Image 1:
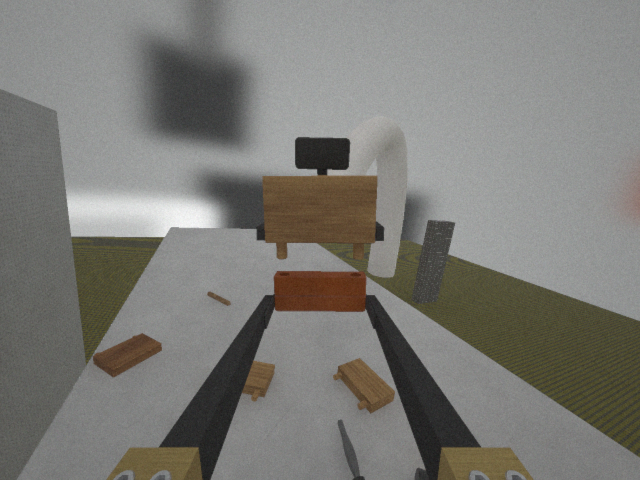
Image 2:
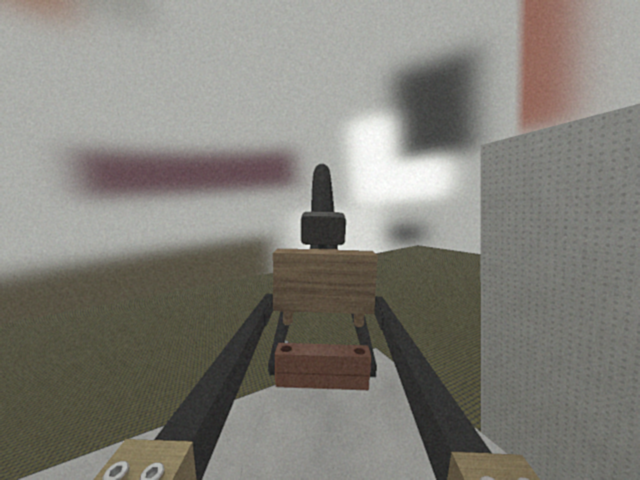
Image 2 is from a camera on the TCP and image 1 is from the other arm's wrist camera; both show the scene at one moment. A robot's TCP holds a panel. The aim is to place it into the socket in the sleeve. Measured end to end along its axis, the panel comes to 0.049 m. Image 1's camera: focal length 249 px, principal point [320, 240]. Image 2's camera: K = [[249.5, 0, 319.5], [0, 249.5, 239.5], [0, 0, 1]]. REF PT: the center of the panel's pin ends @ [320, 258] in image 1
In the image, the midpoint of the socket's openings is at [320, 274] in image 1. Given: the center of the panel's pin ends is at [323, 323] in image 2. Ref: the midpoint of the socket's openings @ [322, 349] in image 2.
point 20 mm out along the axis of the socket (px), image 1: [320, 244]
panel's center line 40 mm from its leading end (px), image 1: [319, 191]
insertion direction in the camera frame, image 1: [0.00, 0.98, 0.20]
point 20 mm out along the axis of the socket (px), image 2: [323, 320]
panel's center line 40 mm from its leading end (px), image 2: [324, 264]
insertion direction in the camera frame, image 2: [-0.02, 0.99, 0.16]
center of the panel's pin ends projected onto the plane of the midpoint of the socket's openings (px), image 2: [322, 342]
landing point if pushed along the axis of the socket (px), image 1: [320, 278]
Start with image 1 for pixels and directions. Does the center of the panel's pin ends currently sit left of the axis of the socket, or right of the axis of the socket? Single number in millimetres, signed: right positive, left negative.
0
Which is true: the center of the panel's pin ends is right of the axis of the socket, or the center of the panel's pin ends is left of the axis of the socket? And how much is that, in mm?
0 mm
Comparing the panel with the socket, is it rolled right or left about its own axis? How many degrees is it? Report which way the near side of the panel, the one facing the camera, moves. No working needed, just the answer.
0°
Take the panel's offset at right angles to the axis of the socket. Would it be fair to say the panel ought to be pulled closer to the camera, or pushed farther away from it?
pushed
